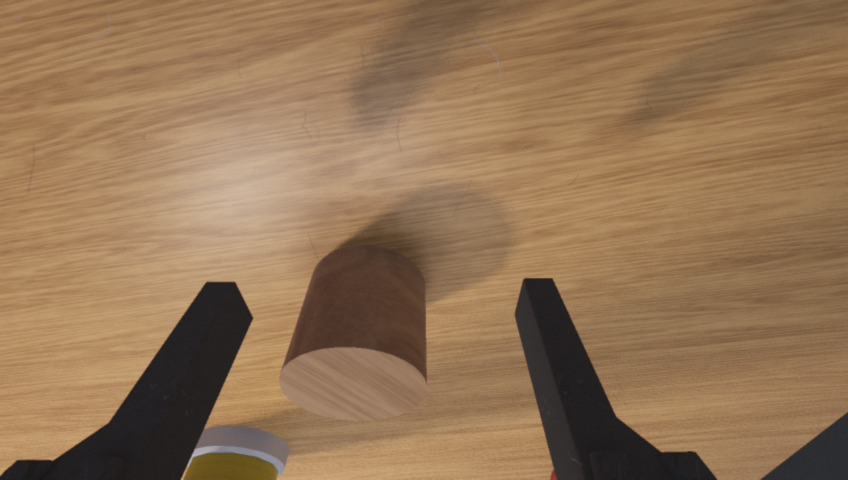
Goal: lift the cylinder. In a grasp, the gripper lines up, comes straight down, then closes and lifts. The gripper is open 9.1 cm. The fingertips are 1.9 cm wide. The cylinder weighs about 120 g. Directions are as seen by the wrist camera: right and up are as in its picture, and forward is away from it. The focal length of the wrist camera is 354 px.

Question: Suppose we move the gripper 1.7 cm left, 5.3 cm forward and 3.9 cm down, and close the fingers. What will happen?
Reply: It's held firmly, and lifts cleanly.
